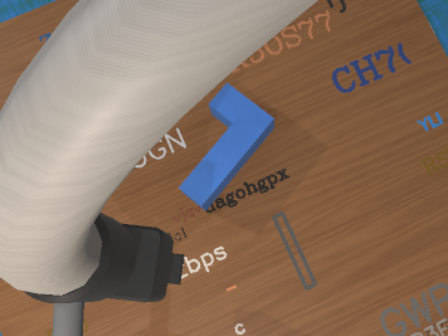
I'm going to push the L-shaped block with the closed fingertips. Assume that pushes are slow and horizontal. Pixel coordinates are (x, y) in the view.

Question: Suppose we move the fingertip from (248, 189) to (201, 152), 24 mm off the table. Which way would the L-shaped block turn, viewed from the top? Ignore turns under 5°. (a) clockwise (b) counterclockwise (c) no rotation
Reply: a
